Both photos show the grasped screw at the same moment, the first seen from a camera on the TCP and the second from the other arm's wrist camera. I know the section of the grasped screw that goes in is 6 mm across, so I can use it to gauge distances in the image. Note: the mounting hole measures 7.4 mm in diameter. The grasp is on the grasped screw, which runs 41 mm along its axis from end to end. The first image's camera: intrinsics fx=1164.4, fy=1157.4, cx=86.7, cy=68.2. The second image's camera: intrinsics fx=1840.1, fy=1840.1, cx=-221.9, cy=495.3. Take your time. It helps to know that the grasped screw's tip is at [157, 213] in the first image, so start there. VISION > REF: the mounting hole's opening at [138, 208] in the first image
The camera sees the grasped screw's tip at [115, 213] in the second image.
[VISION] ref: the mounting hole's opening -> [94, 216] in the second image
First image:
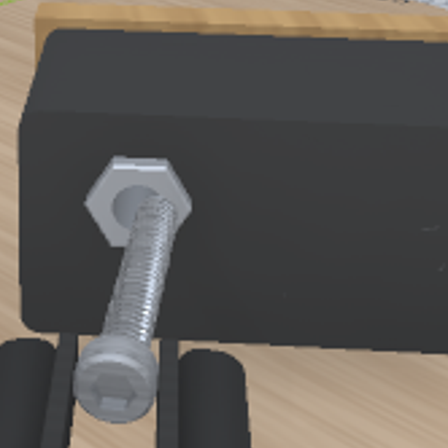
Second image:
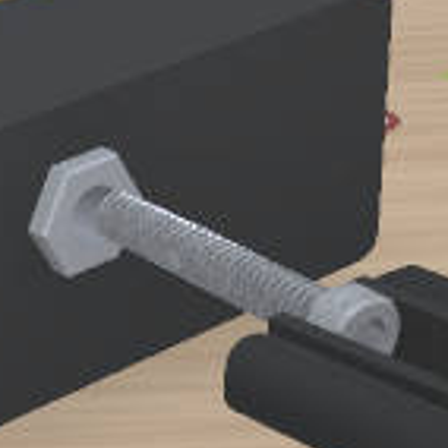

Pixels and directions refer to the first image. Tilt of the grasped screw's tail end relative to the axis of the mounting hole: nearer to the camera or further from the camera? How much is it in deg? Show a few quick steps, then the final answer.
Tip at [157, 213]
30 mm back along its center line: [127, 333]
If it were straight, that would be at [153, 336]
The difference has a component of 0.1 px further from the camera
At about 7.17 px/mm, that's 0.1 / 7.17 = 0.0 mm
Its tail end leans asin(0.0 / 30) = 0° that way
Answer: 0 degrees

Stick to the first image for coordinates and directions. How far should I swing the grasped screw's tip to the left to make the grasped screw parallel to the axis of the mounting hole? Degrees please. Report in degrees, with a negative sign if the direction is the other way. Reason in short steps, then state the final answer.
Tip at [157, 213]
30 mm back along its center line: [127, 333]
If it were straight, that would be at [153, 336]
The difference has a component of 25.7 px to the left
At about 8.55 px/mm, that's 25.7 / 8.55 = 3.0 mm
Its tail end leans asin(3.0 / 30) = 6° that way, so its tip points to the right
Answer: 6

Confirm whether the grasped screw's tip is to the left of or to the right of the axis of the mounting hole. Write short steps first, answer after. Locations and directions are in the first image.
Tip at [157, 213], mounting hole at [138, 208]
Gap along the axis ≈ 0.4 mm
Pushed straight in, it lands at [157, 212]
Its miss has a component of 19.6 px to the right
Scale that way ≈ 7.09 px/mm
Offset = 19.6 / 7.09 = 2.8 mm
Answer: right

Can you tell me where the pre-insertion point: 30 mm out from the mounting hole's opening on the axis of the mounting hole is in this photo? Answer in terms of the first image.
[129, 330]

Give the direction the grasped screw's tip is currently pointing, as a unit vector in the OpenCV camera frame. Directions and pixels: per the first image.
[0.17, -0.36, 0.92]

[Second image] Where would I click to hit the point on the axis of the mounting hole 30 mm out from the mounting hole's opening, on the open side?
[290, 297]

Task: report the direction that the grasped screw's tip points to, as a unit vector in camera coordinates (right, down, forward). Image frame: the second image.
[-0.46, -0.43, 0.78]

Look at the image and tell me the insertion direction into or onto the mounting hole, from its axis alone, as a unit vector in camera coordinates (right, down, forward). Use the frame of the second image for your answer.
[-0.55, -0.39, 0.74]

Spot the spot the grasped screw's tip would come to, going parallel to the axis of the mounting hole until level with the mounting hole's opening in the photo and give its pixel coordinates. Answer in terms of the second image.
[112, 212]
